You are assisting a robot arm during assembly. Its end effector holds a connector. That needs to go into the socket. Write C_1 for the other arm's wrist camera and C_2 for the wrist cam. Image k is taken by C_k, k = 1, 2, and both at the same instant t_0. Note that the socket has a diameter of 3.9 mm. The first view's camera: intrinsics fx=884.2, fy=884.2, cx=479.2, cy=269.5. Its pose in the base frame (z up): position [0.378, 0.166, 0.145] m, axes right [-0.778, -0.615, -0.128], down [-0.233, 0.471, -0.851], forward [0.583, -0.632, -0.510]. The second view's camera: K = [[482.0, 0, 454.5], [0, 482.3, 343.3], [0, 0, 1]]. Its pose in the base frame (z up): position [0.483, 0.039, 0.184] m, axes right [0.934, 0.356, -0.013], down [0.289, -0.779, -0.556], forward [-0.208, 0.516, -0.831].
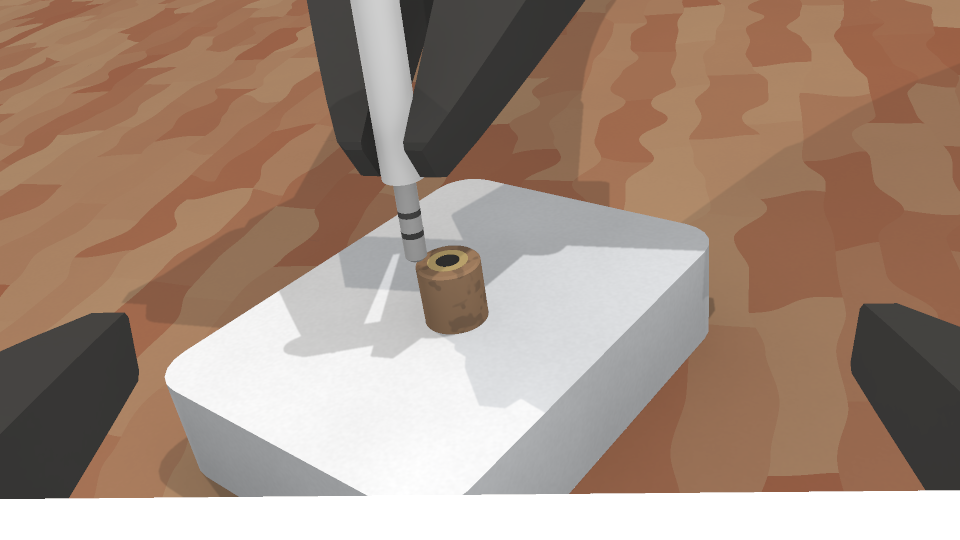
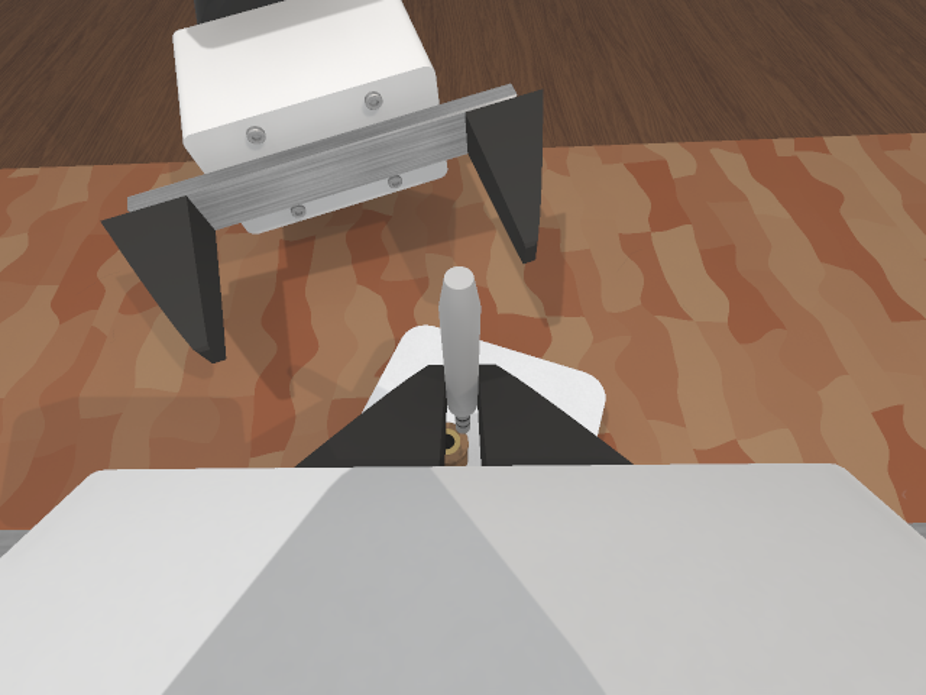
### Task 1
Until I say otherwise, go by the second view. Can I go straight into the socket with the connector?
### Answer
No. Move the connector 4 mm left and 3 mm towards the camera. Then push it straight in.
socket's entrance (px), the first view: [447, 260]
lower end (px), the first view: [416, 258]
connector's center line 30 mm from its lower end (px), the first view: [386, 72]
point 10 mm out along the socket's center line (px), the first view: [438, 204]
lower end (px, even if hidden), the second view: [463, 427]
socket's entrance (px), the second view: [446, 441]
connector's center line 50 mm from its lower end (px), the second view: [459, 302]
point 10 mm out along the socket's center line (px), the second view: [445, 424]
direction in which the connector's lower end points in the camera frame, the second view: [0.02, 0.53, 0.85]
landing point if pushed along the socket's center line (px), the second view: [463, 430]
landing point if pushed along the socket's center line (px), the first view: [418, 268]
